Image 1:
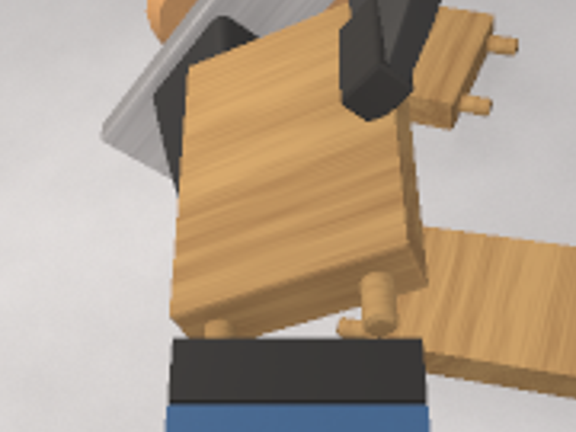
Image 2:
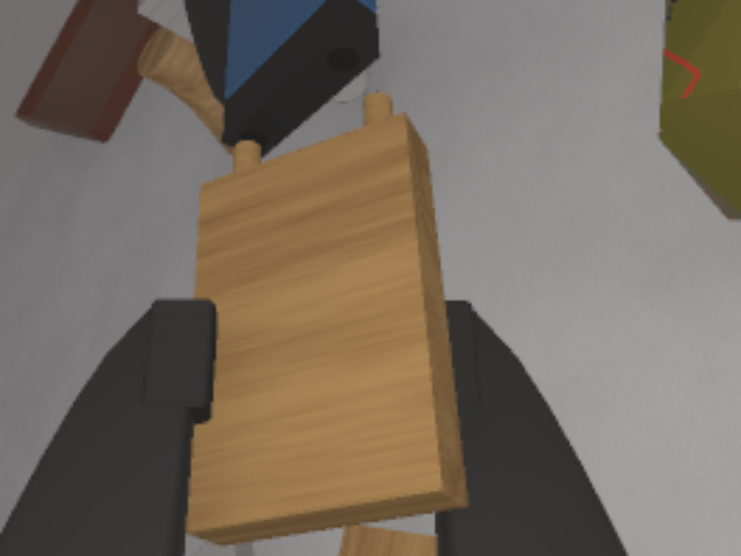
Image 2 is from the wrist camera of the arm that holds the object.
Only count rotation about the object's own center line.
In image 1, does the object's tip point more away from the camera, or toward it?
toward
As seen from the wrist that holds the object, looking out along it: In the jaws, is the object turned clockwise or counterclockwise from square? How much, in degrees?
counterclockwise, 28 deg
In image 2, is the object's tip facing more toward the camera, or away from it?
away
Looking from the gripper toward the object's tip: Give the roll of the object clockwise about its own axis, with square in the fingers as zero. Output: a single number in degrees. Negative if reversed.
-28
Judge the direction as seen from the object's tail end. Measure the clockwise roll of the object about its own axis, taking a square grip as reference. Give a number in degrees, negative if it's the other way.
-28
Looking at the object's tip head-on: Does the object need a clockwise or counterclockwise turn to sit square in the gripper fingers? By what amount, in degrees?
counterclockwise, 28 deg
